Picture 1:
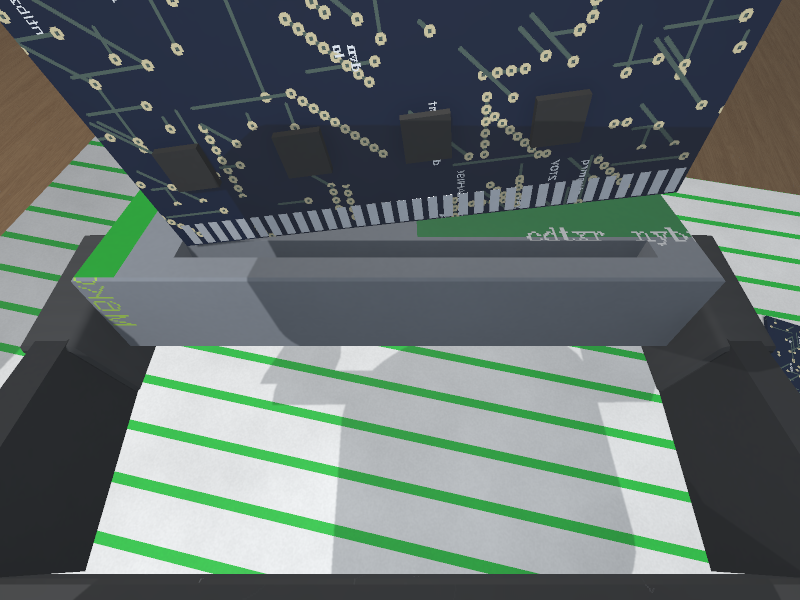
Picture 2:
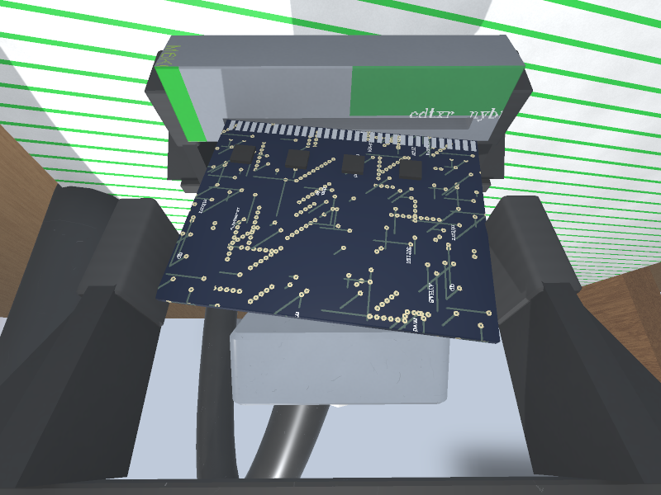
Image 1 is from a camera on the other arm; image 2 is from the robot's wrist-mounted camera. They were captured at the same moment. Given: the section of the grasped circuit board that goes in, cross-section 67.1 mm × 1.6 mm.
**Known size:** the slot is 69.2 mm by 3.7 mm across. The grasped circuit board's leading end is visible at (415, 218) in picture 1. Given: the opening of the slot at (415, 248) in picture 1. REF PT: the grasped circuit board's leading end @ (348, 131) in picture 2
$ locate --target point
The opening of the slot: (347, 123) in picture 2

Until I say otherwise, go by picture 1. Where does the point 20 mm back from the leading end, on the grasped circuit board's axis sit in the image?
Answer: (394, 63)
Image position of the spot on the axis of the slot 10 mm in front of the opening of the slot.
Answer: (418, 189)
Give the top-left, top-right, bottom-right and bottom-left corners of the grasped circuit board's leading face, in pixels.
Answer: (199, 238), (660, 186), (666, 194), (195, 246)
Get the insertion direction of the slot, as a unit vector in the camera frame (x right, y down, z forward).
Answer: [0.00, 0.65, 0.76]
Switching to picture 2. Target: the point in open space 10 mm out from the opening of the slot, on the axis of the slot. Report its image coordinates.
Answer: (349, 147)
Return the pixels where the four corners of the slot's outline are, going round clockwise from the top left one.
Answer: (222, 118), (473, 117), (468, 129), (226, 129)
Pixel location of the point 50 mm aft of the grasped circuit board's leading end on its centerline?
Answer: (322, 310)
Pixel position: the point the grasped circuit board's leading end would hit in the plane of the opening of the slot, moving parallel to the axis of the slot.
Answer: (347, 120)
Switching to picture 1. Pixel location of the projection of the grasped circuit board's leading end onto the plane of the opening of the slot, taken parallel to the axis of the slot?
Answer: (414, 244)
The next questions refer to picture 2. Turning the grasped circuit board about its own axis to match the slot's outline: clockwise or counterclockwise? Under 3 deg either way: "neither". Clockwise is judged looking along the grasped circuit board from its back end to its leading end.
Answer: neither
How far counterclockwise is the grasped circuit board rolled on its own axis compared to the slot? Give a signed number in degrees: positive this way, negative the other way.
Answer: 0
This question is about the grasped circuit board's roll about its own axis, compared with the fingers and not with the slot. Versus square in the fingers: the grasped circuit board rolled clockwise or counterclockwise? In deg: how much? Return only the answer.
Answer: 0 deg
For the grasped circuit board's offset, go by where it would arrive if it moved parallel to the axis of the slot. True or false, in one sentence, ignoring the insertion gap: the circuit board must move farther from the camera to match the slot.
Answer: True, it must move farther from the camera.
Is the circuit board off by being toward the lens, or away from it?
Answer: Toward the lens, 1.0 mm.
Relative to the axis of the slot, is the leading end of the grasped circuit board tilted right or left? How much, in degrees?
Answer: Right, 8 deg
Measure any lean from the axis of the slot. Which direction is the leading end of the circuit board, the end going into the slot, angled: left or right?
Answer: right
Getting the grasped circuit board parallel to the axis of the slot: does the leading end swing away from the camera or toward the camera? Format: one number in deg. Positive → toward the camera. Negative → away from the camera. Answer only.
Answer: -4
